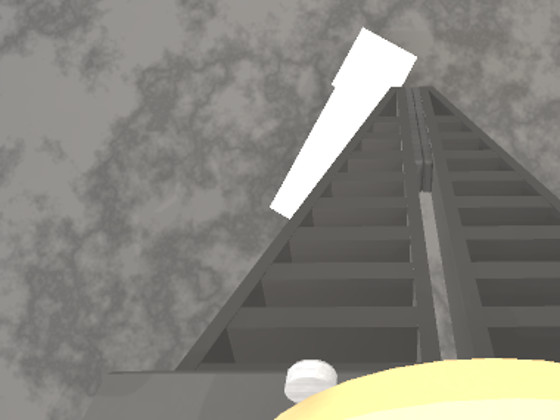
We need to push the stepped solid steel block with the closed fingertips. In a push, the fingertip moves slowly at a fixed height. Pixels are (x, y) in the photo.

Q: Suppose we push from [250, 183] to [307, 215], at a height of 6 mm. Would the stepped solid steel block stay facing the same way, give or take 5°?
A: No.
